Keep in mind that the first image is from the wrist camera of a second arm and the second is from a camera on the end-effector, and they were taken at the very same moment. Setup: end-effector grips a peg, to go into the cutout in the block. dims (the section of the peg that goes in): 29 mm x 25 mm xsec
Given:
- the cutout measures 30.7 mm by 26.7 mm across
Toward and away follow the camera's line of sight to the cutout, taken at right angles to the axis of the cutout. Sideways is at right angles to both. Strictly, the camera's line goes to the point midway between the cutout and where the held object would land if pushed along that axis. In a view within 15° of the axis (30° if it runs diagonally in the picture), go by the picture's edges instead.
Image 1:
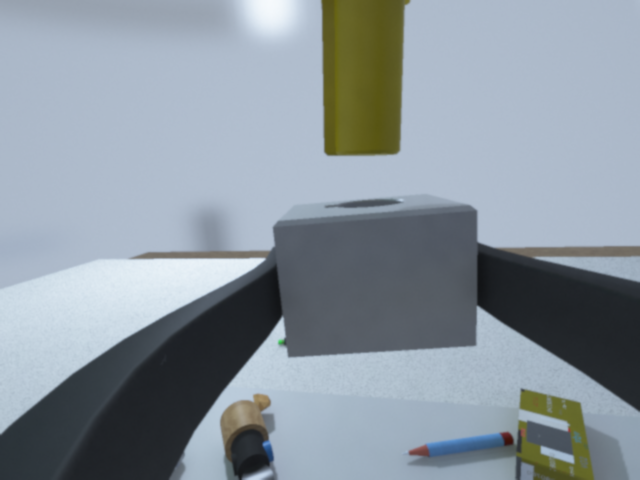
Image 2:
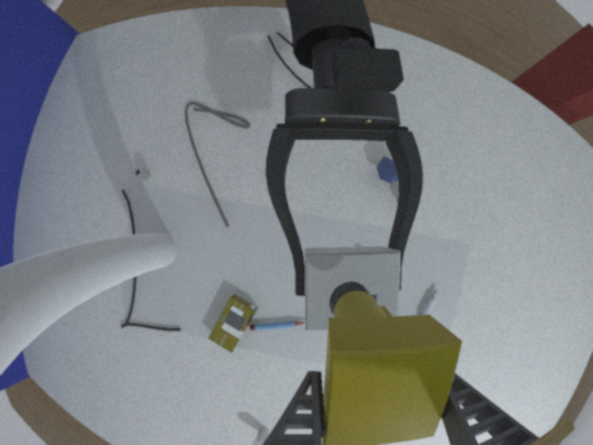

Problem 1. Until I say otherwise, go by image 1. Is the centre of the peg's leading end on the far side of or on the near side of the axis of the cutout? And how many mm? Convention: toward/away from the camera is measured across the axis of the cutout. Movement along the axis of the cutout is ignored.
0 mm

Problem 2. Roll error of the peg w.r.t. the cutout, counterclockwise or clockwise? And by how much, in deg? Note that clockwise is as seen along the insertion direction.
Clockwise, 1.7°

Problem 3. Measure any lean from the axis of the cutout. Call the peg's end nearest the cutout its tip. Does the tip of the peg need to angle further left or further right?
Further right

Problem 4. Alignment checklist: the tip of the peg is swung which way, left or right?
left

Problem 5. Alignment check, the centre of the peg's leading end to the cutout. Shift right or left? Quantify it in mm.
0 mm
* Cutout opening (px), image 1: (369, 202)
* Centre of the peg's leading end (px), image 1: (367, 155)
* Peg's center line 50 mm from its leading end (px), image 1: (368, 9)
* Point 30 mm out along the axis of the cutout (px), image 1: (365, 123)
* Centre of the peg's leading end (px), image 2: (355, 311)
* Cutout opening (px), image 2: (350, 301)
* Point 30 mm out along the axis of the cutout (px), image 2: (360, 317)
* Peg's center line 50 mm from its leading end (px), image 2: (371, 351)
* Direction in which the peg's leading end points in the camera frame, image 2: [0.10, 0.03, 0.99]
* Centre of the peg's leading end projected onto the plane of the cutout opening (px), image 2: (350, 302)
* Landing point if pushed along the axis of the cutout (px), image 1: (369, 202)
